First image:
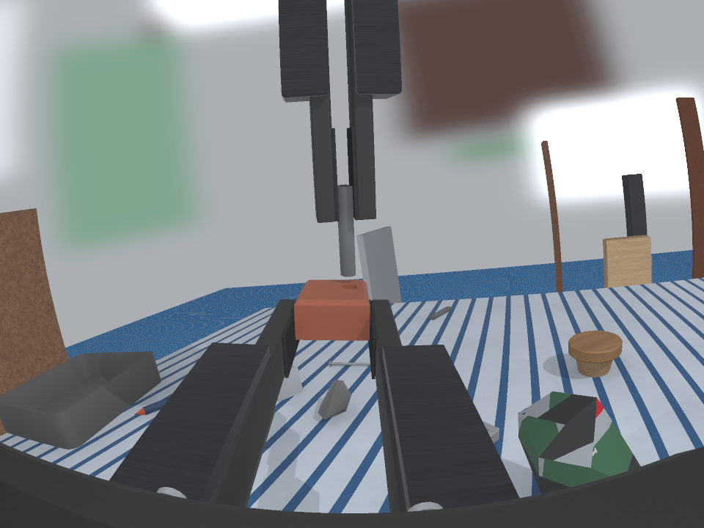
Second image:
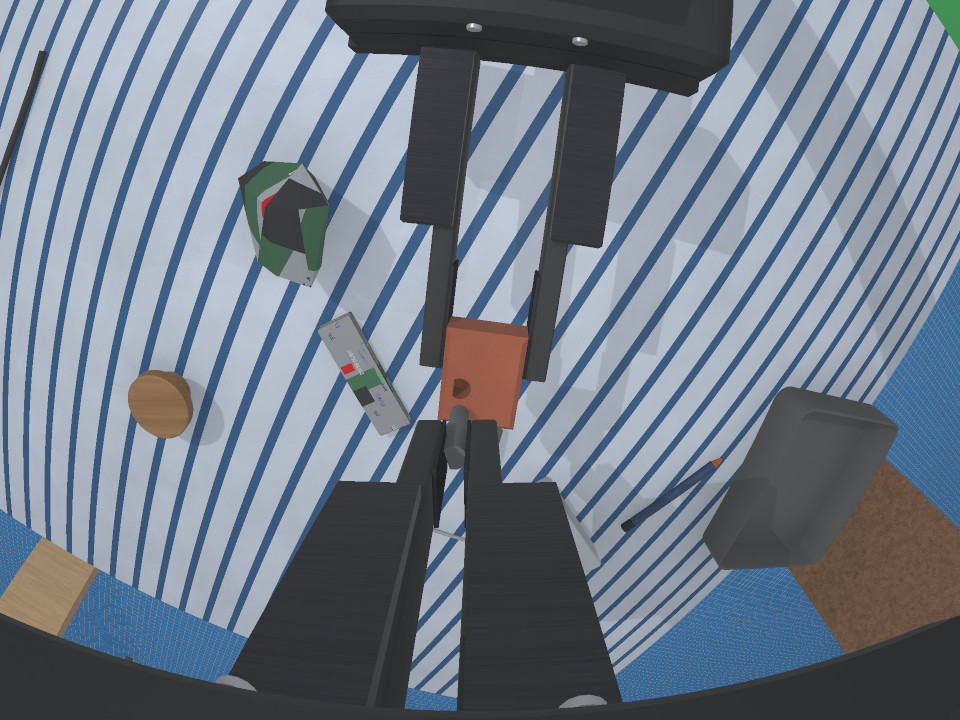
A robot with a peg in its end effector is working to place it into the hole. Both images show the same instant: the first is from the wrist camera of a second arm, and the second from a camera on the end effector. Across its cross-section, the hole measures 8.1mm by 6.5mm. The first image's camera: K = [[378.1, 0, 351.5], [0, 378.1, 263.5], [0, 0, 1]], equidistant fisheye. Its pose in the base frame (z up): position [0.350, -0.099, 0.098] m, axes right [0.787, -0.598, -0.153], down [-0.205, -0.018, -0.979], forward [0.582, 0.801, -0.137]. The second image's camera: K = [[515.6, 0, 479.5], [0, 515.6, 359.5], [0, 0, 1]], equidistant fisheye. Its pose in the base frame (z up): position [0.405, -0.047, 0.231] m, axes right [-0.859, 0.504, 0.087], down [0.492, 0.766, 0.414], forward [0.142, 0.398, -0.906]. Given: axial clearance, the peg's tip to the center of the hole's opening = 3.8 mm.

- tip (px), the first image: [348, 273]
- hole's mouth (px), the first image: [351, 286]
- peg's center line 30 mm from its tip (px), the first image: [345, 208]
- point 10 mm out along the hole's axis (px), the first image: [351, 263]
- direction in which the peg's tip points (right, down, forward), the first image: [0.04, 0.94, 0.34]
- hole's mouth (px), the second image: [459, 388]
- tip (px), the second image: [459, 414]
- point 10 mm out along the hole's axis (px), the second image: [457, 400]
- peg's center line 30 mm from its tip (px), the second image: [455, 445]
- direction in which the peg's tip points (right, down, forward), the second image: [0.00, -0.21, 0.98]
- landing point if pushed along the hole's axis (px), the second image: [460, 410]
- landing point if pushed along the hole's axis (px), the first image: [348, 282]
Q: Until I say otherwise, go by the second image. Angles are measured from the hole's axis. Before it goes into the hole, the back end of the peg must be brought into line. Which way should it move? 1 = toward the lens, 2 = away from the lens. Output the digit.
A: 2
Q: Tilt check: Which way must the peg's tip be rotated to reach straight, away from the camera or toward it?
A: The tip must be rotated 9° toward the camera.
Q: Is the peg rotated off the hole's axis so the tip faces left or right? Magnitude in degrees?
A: left, 1°
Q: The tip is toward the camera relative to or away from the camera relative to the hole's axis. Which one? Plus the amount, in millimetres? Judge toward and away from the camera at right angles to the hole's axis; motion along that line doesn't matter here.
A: away, 8.4 mm
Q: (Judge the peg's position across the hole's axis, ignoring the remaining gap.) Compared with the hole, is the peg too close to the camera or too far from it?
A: Too far
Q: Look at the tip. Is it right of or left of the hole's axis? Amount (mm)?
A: right, 1.8 mm
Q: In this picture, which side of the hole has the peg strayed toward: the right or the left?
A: It has strayed toward the right.
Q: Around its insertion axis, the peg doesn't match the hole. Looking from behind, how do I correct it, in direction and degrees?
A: Clockwise by 23°
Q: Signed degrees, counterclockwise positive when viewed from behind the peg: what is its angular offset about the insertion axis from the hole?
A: +23
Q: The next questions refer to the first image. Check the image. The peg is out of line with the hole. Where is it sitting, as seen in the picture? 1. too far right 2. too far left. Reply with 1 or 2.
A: 2
